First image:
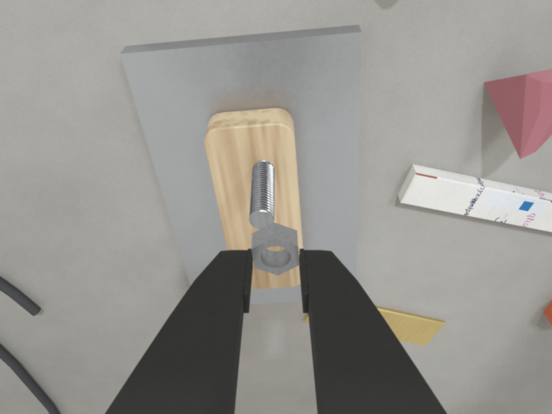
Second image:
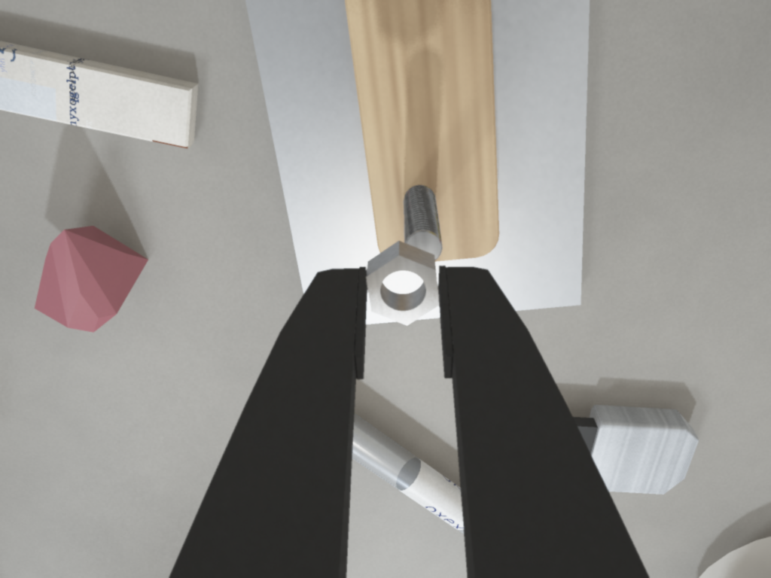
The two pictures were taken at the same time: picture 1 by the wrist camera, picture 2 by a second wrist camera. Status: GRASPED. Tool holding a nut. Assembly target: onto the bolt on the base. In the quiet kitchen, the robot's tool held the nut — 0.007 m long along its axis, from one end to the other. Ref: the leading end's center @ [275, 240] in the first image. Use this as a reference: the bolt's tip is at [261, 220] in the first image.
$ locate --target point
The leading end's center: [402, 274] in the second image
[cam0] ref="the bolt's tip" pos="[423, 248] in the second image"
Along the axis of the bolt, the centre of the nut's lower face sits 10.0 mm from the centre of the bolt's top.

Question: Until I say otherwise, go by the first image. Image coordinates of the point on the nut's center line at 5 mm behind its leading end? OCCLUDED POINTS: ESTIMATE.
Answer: [275, 252]

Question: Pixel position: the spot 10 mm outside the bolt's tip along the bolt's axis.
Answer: [260, 242]

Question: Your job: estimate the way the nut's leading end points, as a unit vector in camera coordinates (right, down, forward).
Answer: [0.00, -0.63, 0.78]

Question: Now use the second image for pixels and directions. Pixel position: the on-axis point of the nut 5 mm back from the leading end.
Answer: [403, 286]

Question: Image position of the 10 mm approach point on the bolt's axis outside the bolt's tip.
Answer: [425, 270]

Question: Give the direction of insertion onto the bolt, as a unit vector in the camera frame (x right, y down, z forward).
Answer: [0.02, -0.48, 0.88]

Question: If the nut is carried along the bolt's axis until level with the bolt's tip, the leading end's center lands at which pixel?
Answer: [402, 252]

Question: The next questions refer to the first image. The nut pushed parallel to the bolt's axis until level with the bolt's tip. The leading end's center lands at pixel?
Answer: [275, 218]

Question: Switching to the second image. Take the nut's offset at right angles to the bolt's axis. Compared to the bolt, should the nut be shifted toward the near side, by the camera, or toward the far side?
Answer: Toward the near side, 0.7 mm.

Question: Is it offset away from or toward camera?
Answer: Away

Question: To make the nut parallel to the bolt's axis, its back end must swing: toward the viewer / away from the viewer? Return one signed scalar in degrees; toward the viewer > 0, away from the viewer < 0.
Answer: 0

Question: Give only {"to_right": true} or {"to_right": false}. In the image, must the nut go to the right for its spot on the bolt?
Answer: {"to_right": true}

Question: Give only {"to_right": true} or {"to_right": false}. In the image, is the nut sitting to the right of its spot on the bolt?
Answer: {"to_right": false}

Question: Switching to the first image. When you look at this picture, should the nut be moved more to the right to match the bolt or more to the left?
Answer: left

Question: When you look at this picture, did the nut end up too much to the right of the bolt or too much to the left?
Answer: right
